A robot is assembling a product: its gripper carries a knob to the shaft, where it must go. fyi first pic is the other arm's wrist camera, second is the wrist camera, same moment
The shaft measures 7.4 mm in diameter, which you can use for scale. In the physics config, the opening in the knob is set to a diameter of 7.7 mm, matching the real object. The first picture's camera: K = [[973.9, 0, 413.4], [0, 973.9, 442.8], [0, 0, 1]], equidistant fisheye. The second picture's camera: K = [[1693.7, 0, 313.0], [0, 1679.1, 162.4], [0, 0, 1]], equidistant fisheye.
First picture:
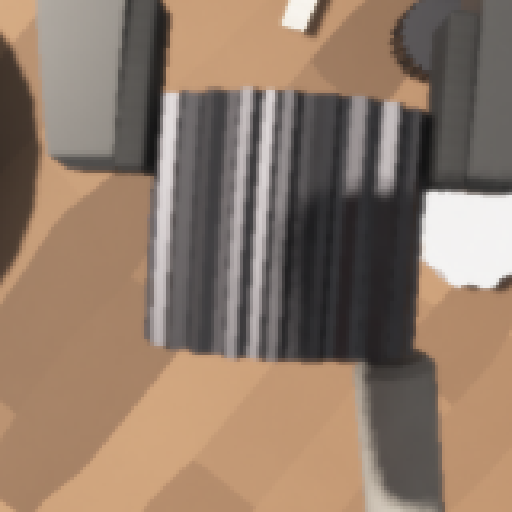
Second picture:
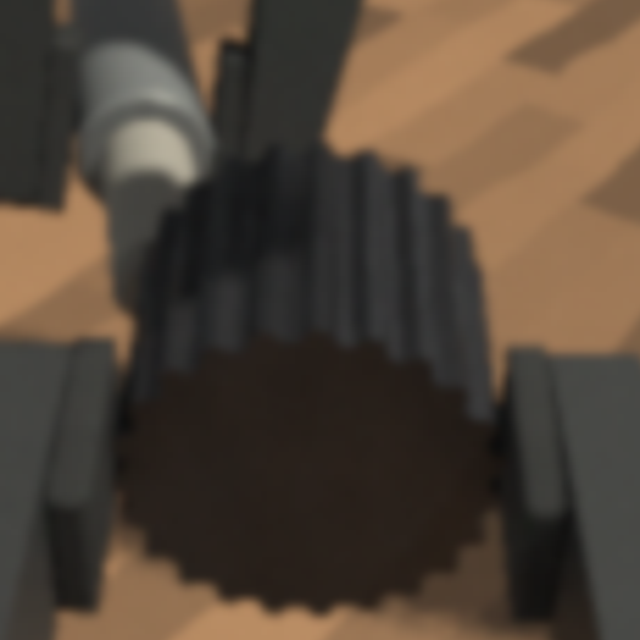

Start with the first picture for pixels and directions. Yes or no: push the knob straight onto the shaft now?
No. Tilt the knob's rear end 9° left and 9° toward the camera, pivoting on its leading end. Move the knob 9.8 mm right and 1.3 mm away from the camera. Then guide it straight on.
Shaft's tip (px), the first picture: [394, 356]
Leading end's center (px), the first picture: [279, 342]
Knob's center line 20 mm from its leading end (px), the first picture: [295, 108]
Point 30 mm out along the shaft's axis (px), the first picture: [370, 9]
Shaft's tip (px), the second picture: [164, 289]
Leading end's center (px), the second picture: [312, 285]
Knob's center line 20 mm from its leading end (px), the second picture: [307, 484]
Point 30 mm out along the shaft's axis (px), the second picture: [204, 542]
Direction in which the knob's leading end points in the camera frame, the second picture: [0.01, -0.52, 0.85]
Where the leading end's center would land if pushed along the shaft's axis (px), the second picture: [306, 268]
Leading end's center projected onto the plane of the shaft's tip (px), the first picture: [282, 371]
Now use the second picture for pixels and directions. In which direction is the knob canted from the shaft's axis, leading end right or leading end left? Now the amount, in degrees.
Right, 10°
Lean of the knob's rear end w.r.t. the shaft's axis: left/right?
Left
